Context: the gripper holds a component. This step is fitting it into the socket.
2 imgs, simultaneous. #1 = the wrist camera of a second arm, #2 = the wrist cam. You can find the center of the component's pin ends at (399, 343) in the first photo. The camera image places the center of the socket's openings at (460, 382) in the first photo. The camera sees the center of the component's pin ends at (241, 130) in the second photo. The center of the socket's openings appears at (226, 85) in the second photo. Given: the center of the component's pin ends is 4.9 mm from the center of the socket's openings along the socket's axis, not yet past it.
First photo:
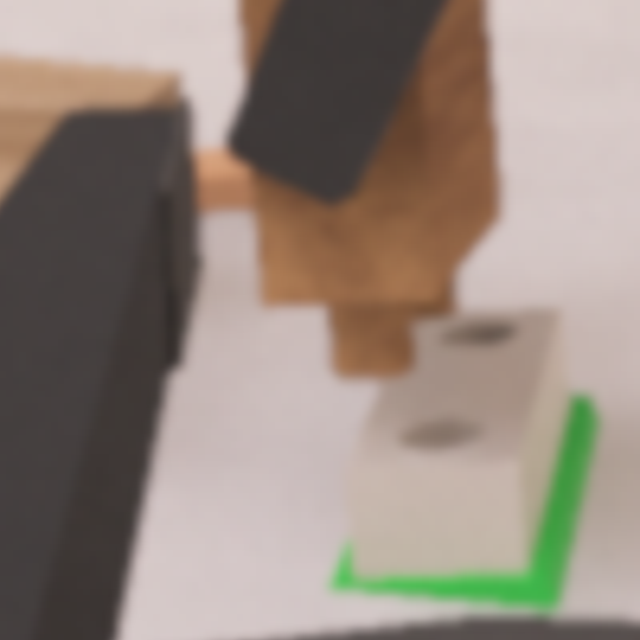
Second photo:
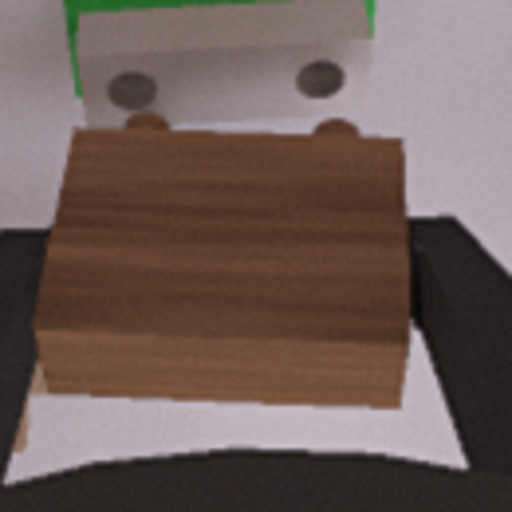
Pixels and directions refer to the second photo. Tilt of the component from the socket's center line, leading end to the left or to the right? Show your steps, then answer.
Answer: Leading end at (241, 130)
30 mm back along its center line: (229, 277)
If it were straight, that would be at (257, 277)
The difference has a component of 28.4 px to the left
At about 7.08 px/mm, that's 28.4 / 7.08 = 4.0 mm
Its rear end leans asin(4.0 / 30) = 8° that way, so its leading end points to the right
Final answer: right
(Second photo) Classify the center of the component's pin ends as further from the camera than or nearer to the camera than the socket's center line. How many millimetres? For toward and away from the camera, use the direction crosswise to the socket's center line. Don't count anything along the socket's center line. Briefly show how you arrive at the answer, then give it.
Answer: The second photo: leading end at (241, 130), socket at (226, 85)
The first photo: leading end at (399, 343), socket at (460, 382)
Let g be the gap along the axis, d the offset away from the second photo's camera, and s the offset to the right in the second photo
s ≈ 1.7 mm
In the second photo it looks 7.3 mm out along the axis: 0.67 g + 0.74 d = 7.3
In the first photo it looks 4.3 mm out along the axis: 0.95 g + 0.03 d - 0.32 s = 4.3
Solving: g = 4.9 mm, d = 5.4 mm
Final answer: further, 5.4 mm
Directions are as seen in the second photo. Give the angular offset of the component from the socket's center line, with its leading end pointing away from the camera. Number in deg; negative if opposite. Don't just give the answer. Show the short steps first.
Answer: If it were straight, the component would be seen about 44° from end-on
It's seen about 44° from end-on
Its rear end leans 44 - 44 = 0°
Final answer: 0
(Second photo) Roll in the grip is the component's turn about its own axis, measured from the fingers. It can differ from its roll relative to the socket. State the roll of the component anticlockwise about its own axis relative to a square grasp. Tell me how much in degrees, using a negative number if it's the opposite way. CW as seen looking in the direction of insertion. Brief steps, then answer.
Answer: Across its leading end, its midline runs from (124, 126) to (360, 134)
Square in the fingers, that would run from (124, 126) to (360, 134)
So it's rolled about 0°
Final answer: 0
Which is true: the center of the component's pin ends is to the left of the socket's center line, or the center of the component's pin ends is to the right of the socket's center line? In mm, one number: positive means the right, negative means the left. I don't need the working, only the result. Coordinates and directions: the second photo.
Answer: 1.7
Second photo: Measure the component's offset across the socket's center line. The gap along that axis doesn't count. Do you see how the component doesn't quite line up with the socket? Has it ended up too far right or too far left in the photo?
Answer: It's ended up too far right.
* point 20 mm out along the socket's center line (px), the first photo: (441, 184)
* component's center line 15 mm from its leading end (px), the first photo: (387, 189)
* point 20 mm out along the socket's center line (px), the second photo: (235, 176)
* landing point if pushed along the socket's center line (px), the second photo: (239, 109)
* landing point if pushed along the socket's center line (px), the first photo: (404, 391)
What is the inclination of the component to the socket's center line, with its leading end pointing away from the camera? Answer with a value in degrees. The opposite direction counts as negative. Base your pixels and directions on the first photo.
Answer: -8
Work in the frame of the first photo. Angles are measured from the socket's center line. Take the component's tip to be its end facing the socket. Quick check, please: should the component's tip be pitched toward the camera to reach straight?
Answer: No
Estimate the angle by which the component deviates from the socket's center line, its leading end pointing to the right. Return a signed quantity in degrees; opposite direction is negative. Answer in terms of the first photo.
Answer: -1
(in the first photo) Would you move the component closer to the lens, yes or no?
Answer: No
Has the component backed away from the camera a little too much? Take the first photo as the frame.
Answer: No
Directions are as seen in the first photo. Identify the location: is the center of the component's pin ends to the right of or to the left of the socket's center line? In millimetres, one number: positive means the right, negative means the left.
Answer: -5.5
